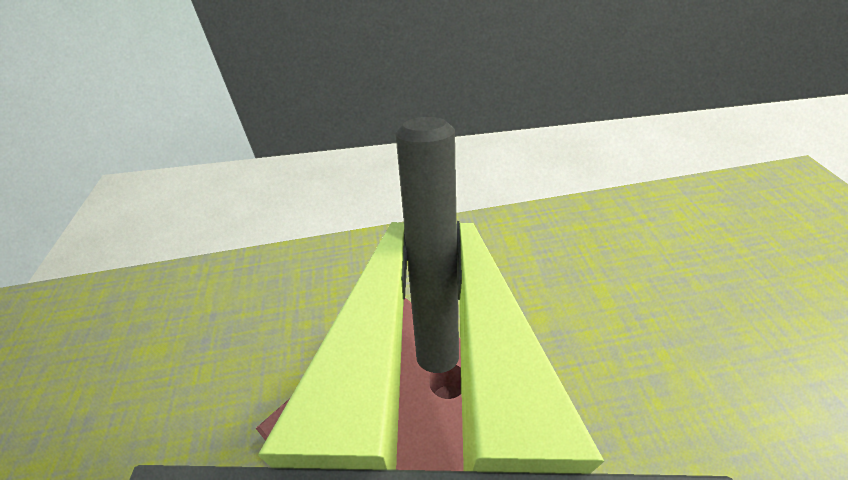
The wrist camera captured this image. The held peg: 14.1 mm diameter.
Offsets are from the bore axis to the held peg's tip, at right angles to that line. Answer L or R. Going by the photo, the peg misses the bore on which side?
L
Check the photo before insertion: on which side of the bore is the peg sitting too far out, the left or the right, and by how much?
The left, 3.0 mm
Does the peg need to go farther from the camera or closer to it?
Farther from the camera, by 3.6 mm.
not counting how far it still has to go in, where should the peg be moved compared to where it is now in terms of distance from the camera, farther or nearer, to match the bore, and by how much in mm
farther, 3.6 mm
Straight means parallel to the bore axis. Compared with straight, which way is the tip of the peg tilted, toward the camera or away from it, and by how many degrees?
Toward the camera, 13°
